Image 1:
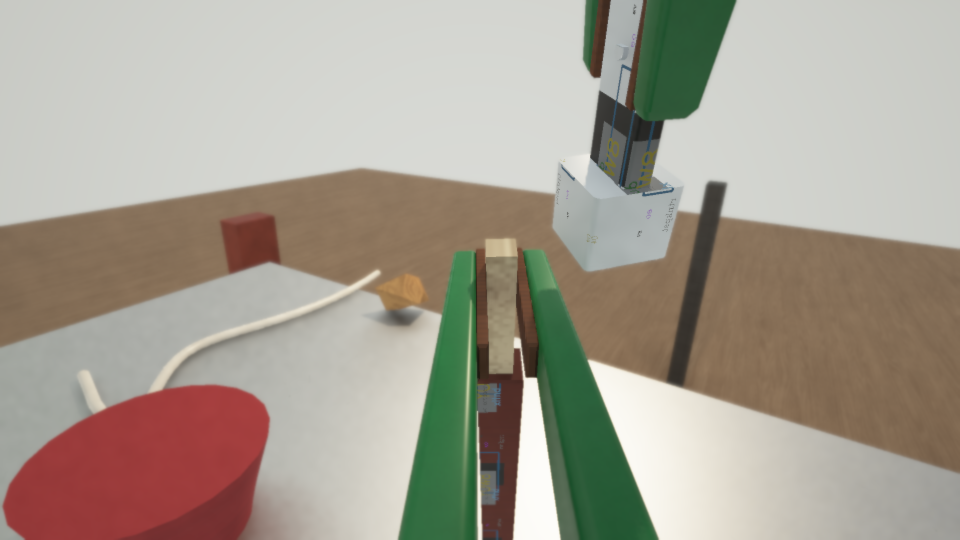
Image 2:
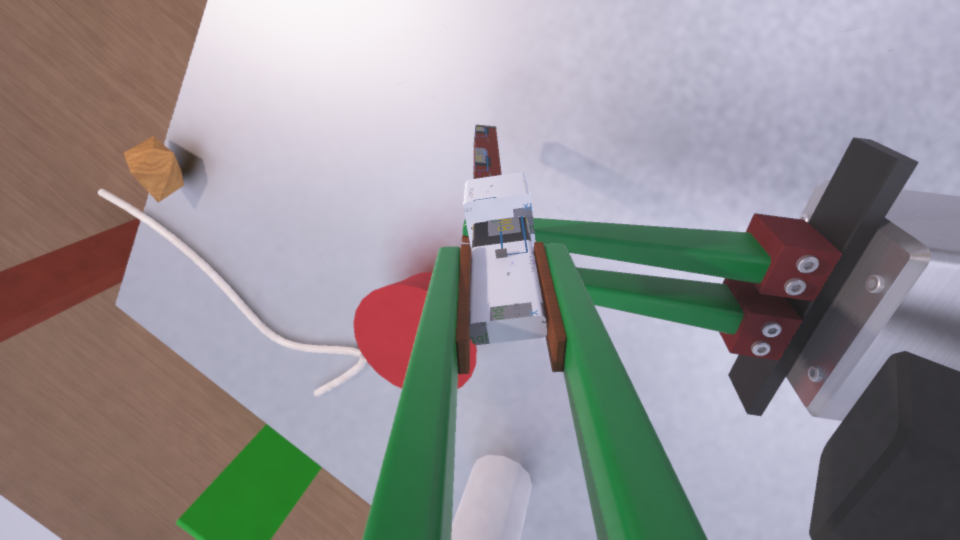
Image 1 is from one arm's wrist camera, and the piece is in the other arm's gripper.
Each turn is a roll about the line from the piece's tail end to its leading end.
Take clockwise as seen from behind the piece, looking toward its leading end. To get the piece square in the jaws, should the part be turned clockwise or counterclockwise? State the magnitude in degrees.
7° clockwise
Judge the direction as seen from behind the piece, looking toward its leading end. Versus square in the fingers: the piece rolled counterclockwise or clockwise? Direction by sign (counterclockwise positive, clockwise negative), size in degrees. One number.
7
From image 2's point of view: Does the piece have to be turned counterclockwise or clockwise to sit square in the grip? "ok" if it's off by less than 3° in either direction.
Clockwise
